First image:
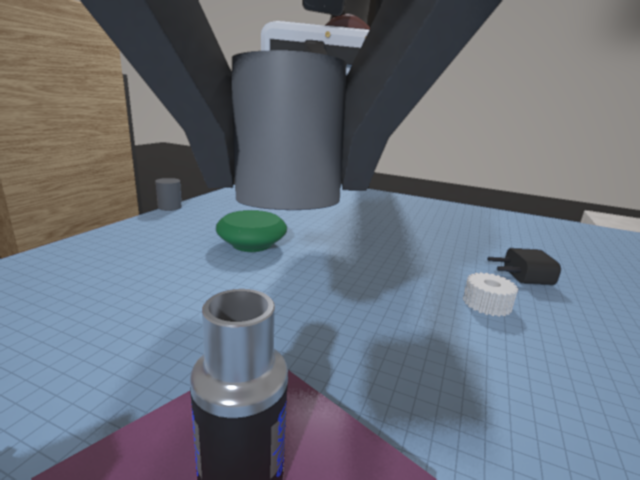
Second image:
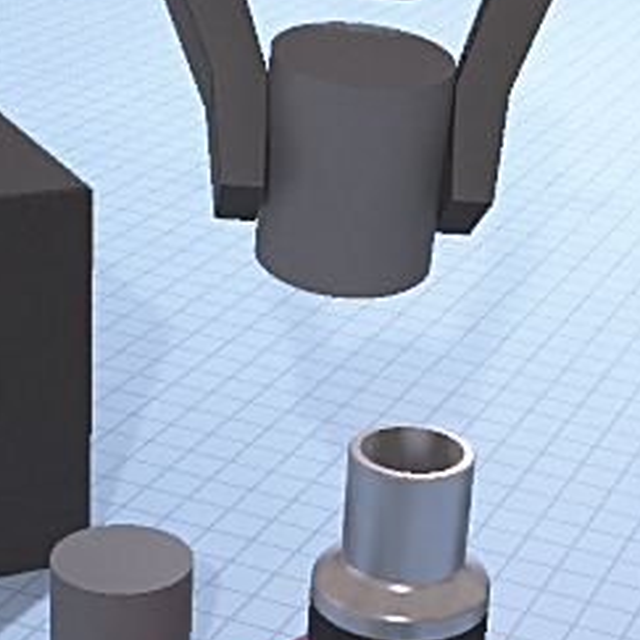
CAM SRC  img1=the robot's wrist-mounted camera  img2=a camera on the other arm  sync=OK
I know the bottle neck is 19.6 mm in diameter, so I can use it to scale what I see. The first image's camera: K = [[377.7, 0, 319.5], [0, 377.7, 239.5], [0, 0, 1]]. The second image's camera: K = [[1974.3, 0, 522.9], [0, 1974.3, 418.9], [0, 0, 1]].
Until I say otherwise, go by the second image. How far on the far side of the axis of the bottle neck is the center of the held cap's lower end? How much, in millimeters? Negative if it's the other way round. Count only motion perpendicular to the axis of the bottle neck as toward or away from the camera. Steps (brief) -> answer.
The second image: bottom at (342,258), bottle neck at (412,449)
The first image: bottom at (288,199), bottle neck at (238,305)
Let g be the gap along the axis, d the offset away from the second image's camera, and s the offset to the right in the second image
s ≈ -12.4 mm
In the second image it looks 26.8 mm out along the axis: 0.9 g + 0.44 d + 0.01 s = 26.8
In the first image it looks 25.2 mm out along the axis: 0.85 g - 0.51 d + 0.13 s = 25.2
Solving: g = 30.6 mm, d = -1.5 mm
So: -1.5
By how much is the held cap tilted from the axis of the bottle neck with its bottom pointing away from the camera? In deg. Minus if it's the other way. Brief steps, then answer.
If it were straight, the held cap would be seen about 69° from end-on
It's seen about 64° from end-on
Its back end leans 69 - 64 = 5° toward the camera, so its bottom points away from the camera
So: 5
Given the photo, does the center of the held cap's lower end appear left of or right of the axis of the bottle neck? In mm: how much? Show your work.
Bottom at (342,258), bottle neck at (412,449)
Gap along the axis ≈ 30.6 mm
Pushed straight on, it lands at (330,447)
Its miss has a component of 81.7 px left
Scale that way ≈ 6.58 px/mm
Offset = 81.7 / 6.58 = 12.4 mm
So: Left, 12.4 mm
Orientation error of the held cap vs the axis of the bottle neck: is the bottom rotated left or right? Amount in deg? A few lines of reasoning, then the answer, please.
Bottom at (342,258)
30 mm back along its center line: (362,63)
If it were straight, that would be at (356,56)
The difference has a component of 7.6 px right
At about 7.26 px/mm, that's 7.6 / 7.26 = 1.0 mm
Its back end leans asin(1.0 / 30) = 2° that way, so its bottom points left
So: Left, 2°
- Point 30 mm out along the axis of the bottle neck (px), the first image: (237,199)
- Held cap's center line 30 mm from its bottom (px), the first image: (289,68)
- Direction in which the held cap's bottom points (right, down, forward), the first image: [-0.03, 0.96, 0.28]
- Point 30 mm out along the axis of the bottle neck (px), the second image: (427,266)
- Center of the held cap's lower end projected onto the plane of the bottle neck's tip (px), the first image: (284,306)
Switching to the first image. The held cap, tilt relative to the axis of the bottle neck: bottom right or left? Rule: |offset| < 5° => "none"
none
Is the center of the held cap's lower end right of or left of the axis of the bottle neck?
Right
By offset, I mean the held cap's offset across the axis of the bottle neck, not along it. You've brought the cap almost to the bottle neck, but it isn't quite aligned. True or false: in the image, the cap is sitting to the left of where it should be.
False
